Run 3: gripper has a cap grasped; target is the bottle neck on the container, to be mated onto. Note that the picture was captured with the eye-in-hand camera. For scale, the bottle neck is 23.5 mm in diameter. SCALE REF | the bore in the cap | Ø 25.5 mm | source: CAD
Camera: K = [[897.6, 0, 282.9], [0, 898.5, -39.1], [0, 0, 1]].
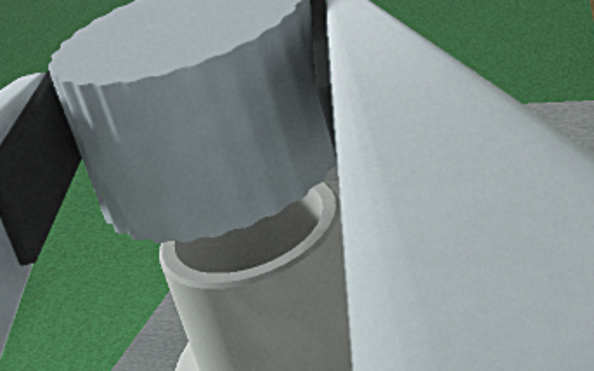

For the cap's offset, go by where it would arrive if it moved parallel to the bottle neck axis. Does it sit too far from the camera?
No.
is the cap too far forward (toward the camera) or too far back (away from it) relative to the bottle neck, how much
too far forward, 4.4 mm
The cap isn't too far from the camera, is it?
No, it isn't.
